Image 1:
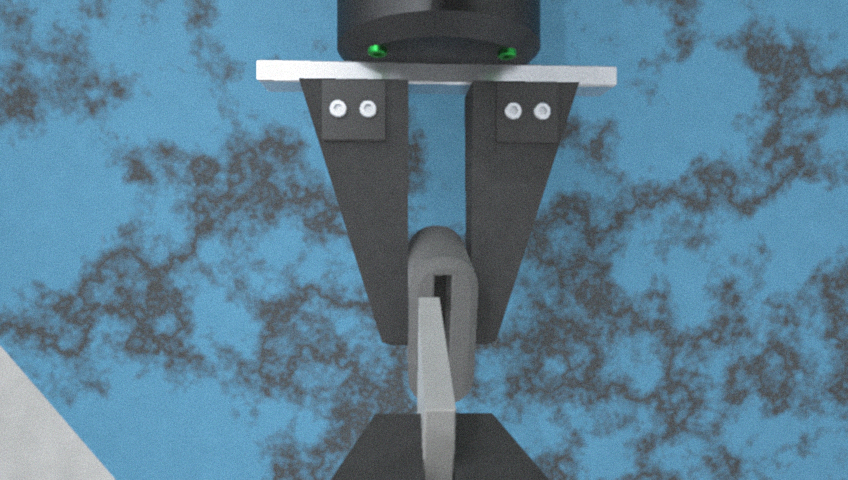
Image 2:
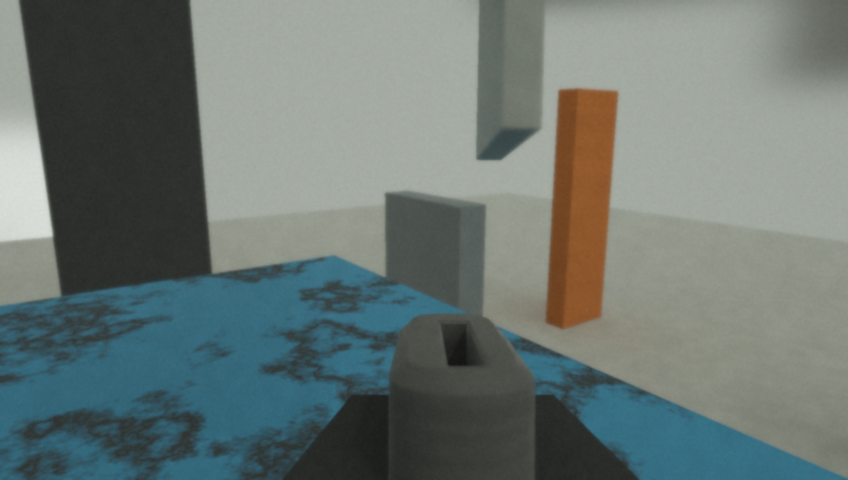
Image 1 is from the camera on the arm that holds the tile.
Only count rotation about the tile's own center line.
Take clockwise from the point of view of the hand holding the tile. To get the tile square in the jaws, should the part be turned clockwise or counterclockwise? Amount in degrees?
0 deg
